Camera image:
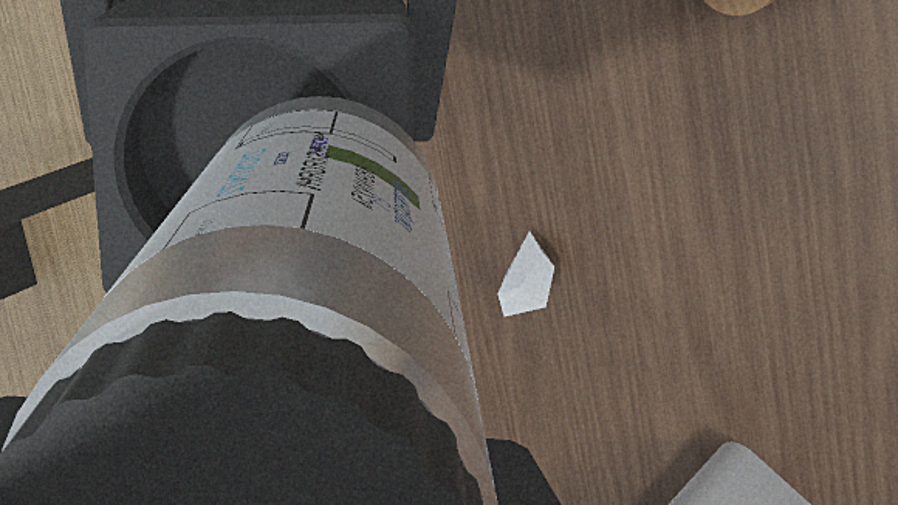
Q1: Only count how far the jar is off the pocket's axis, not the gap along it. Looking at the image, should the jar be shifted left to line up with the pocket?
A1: Yes
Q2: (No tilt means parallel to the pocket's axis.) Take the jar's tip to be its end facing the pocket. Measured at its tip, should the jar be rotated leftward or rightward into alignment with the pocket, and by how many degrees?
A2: Leftward, 3°
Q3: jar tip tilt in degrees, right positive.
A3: 3
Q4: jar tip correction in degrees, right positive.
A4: -3
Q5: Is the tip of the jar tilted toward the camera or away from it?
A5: away
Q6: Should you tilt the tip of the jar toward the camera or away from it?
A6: toward
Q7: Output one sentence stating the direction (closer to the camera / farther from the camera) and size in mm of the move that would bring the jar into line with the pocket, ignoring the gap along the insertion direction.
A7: Move it 4.4 mm closer to the camera.
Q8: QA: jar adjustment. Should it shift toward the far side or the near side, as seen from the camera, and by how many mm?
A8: Near side, 4.4 mm
